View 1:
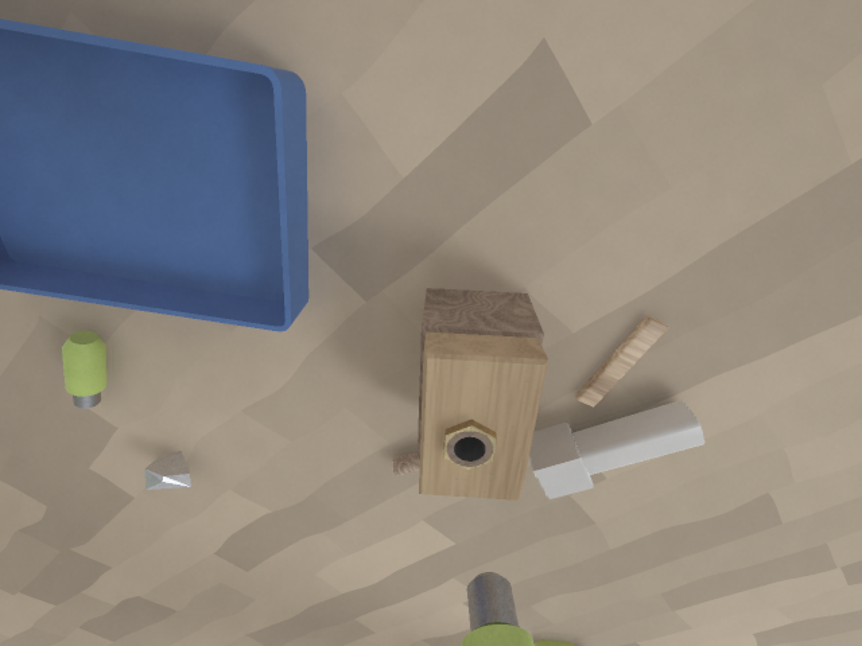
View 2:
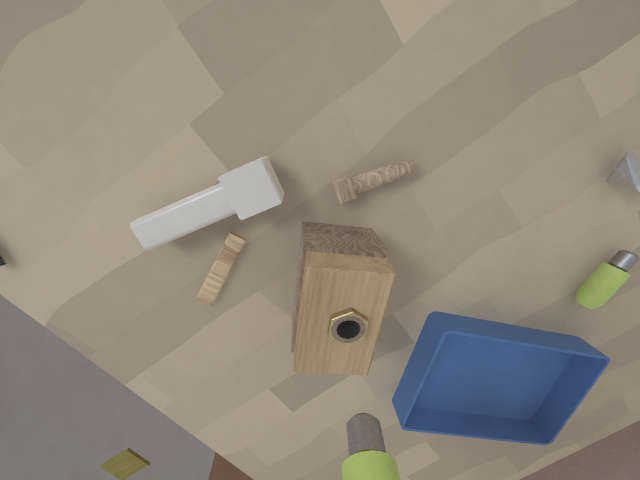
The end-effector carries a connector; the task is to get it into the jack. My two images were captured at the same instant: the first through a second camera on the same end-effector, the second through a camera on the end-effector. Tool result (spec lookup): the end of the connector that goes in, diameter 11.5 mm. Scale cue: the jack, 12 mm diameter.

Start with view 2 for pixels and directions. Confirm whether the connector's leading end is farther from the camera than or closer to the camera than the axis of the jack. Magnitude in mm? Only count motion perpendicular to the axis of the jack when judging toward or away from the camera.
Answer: 2.4 mm closer
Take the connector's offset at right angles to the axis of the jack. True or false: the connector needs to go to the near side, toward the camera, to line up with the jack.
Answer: False
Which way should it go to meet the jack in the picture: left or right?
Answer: Right
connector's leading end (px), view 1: (488,581)
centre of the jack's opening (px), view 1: (469,449)
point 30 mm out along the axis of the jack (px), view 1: (474,521)
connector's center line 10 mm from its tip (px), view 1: (494,625)
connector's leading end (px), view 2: (362,420)
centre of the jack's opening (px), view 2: (348,329)
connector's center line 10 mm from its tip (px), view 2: (367,452)
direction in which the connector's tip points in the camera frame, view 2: [-0.01, -0.42, 0.91]
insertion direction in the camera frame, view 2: [-0.06, -0.42, 0.91]
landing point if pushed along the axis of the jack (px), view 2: (343,326)
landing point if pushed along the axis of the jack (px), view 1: (476,453)
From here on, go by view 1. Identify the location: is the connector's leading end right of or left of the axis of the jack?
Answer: right
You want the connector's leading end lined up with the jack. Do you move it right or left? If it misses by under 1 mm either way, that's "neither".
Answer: left
